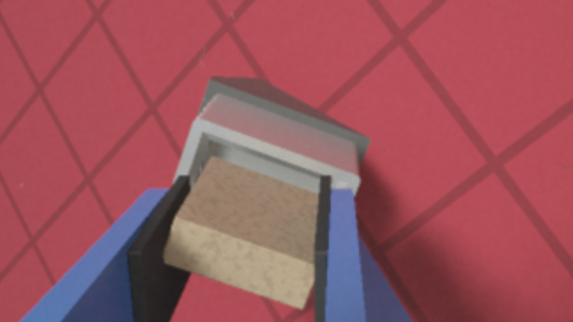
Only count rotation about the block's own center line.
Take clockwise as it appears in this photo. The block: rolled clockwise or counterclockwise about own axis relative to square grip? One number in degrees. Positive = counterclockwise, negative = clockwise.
-21
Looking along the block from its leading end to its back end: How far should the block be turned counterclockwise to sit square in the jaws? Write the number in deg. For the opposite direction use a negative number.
-21
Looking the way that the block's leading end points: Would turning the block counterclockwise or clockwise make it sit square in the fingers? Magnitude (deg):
Counterclockwise, 21 degrees
